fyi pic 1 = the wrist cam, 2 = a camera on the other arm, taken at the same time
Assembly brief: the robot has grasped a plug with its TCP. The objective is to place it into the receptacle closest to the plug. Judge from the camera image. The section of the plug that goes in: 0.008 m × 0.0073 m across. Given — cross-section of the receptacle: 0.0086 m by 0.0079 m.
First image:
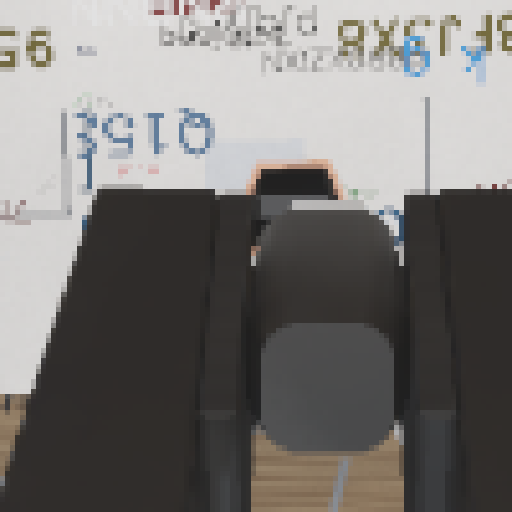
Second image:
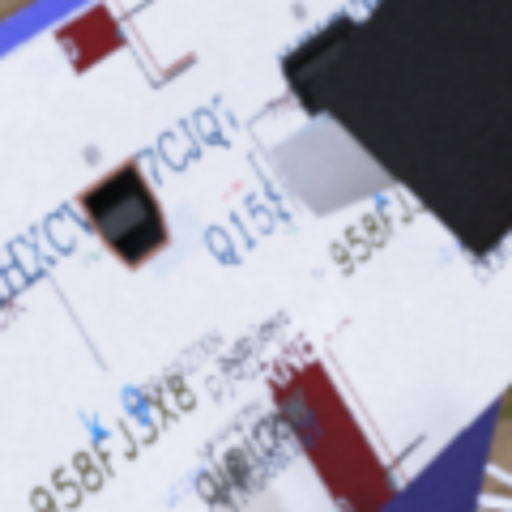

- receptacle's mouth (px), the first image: (294, 207)
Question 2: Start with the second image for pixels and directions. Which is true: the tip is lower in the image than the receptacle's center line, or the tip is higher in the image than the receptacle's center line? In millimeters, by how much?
lower, 3.0 mm
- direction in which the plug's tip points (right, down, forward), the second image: [-0.59, 0.38, 0.71]
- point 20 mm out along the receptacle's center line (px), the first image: (300, 262)
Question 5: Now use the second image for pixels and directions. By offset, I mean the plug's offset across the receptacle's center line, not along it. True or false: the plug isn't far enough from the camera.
True
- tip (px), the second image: (310, 171)
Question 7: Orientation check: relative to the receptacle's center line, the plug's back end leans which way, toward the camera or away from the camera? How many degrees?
away, 2.5°
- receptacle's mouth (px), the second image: (127, 216)
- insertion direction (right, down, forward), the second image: [-0.56, 0.38, 0.74]
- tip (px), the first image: (327, 241)
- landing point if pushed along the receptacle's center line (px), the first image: (316, 178)
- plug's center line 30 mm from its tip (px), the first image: (327, 348)
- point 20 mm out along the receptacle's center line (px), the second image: (276, 147)
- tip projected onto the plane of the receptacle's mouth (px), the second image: (129, 251)
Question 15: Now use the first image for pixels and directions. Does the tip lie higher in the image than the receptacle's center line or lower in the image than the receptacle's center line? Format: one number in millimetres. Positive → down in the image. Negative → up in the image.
-2.8
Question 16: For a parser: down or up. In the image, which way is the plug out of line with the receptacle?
up
